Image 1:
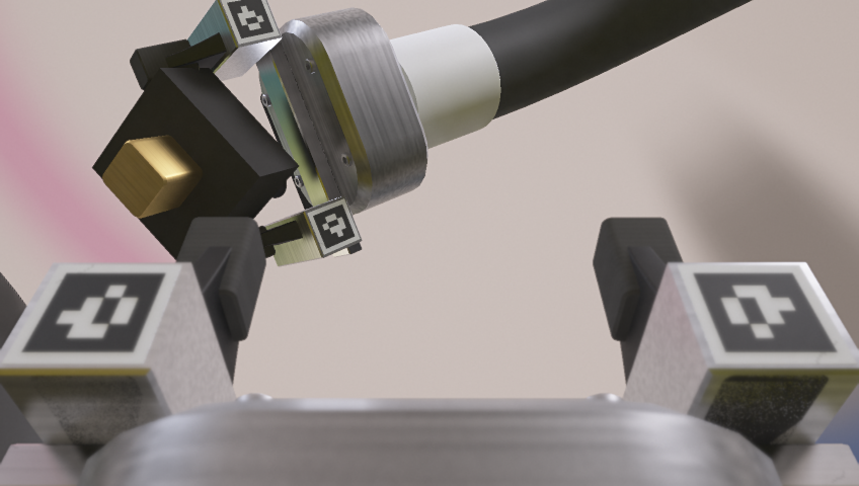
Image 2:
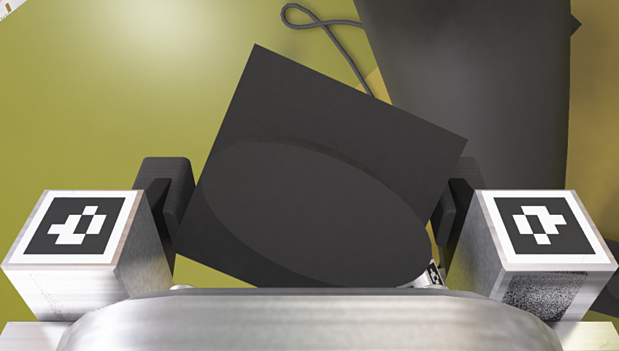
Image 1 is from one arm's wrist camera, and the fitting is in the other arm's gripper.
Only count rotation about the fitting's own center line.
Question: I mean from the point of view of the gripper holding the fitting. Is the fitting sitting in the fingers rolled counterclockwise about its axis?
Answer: no
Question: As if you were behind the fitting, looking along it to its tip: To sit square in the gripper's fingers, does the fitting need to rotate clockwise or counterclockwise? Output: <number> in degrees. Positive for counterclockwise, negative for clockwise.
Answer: 23.8
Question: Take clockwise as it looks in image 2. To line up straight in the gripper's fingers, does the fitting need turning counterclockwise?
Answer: yes
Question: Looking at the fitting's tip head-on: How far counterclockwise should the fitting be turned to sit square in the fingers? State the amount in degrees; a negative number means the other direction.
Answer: -23.8
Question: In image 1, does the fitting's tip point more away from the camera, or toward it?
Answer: toward
